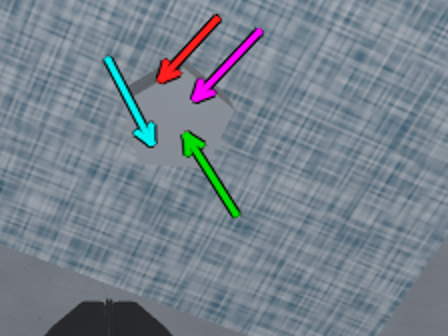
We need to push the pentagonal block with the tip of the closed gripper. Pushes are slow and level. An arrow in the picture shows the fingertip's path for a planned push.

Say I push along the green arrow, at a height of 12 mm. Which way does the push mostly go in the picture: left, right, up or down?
up

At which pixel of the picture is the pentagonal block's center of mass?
(175, 116)

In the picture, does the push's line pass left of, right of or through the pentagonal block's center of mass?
Through it

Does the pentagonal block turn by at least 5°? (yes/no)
no
